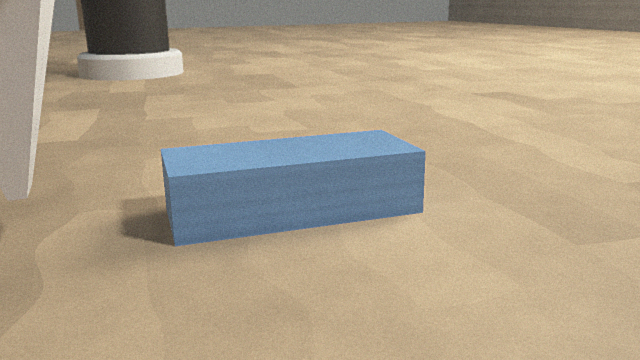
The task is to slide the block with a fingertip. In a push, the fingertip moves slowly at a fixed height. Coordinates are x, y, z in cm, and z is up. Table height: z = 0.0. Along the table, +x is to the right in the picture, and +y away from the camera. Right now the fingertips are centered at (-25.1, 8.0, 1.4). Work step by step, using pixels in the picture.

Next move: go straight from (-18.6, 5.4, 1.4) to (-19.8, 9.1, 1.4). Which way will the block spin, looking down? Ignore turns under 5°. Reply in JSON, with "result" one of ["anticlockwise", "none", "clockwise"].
Center of mass: (291, 180)
Path: (257, 227) to (227, 178)
Looking along the push, its line passes 2.0 cm left of the center of mass.
Pushing on the left turns it clockwise.
Answer: {"result": "clockwise"}
